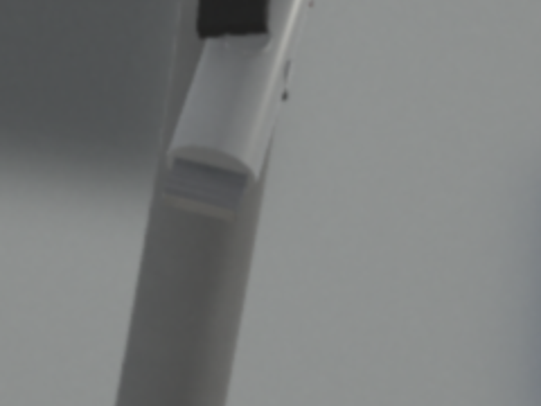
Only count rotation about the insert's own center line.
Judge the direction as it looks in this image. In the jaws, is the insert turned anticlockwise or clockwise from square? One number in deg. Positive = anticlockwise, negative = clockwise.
-14

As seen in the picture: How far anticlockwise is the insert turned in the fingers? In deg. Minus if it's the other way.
-14
